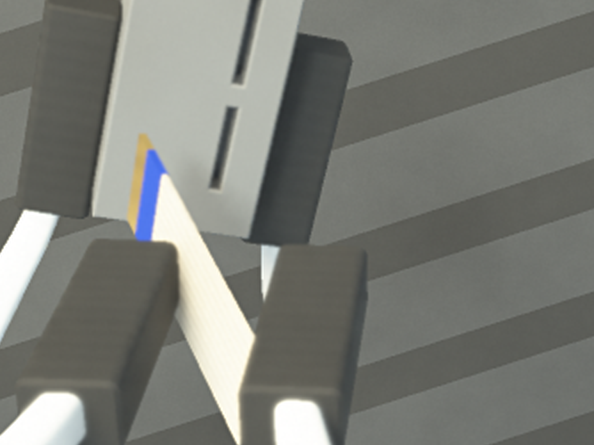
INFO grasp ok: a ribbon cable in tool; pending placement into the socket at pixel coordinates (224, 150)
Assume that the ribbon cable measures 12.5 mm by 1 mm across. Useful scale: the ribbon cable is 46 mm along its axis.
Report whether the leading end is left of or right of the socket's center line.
left

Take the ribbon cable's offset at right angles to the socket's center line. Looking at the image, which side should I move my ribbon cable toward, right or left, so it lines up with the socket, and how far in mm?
Right, 11.6 mm

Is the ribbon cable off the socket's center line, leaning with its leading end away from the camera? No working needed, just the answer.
no

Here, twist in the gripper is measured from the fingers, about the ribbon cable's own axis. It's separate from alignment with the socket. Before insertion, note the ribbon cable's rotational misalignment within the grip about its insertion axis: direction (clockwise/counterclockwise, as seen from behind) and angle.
Clockwise, 14°

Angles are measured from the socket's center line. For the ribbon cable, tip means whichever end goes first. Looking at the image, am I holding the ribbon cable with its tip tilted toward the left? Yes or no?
Yes

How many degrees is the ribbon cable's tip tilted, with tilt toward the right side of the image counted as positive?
-15°

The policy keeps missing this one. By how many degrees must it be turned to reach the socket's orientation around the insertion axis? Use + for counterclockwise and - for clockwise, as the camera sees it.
-3°

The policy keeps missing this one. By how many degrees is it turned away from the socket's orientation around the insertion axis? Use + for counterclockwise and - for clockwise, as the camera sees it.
3°

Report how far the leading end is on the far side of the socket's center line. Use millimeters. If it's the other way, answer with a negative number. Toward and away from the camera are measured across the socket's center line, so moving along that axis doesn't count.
-4.7

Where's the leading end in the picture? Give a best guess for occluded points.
[136, 176]

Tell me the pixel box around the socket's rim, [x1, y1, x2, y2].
[209, 107, 238, 191]

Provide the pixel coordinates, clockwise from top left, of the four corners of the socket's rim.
[227, 107], [238, 109], [220, 191], [209, 189]

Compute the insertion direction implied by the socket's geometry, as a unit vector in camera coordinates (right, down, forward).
[-0.17, -0.52, 0.84]

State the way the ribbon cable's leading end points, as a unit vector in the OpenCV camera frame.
[-0.41, -0.55, 0.72]

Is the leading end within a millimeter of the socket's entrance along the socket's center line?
no

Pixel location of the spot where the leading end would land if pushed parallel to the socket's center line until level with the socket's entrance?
[136, 122]

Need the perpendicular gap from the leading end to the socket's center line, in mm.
12.5
